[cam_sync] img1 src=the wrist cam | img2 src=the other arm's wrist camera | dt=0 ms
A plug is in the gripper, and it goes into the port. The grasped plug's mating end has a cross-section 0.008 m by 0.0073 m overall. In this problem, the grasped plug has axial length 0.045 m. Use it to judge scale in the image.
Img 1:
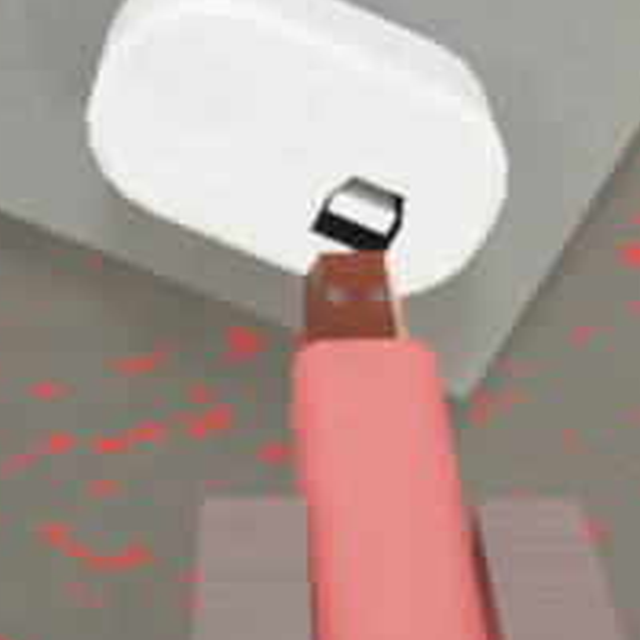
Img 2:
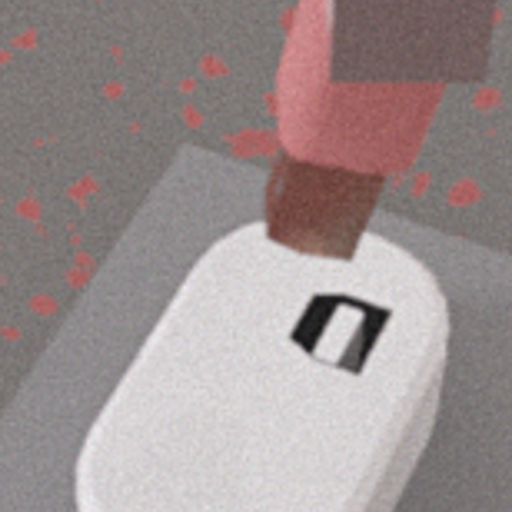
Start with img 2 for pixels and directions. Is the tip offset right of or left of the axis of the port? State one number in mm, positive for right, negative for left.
-3
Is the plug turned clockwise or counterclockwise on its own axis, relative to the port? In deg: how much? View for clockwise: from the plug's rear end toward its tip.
counterclockwise, 25°
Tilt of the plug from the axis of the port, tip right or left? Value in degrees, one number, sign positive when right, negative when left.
-12
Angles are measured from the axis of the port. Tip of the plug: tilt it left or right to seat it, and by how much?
Right by 12°
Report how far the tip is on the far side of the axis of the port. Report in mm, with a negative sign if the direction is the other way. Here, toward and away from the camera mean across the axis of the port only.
-3
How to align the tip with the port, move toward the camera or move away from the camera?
away
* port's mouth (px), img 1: [362, 216]
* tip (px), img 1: [349, 280]
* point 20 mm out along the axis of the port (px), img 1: [377, 328]
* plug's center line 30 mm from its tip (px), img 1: [386, 576]
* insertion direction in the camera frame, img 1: [0.00, -0.37, 0.93]
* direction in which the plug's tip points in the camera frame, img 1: [-0.04, -0.56, 0.83]
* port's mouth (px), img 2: [338, 328]
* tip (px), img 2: [307, 222]
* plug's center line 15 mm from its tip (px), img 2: [354, 92]
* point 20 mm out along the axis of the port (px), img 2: [348, 181]
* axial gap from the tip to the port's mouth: 18 mm
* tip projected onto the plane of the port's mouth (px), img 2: [301, 349]
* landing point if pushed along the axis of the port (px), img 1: [339, 186]
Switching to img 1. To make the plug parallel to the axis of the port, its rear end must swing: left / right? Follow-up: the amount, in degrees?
left, 1°
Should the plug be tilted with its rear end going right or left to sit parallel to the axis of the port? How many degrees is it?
left, 1°
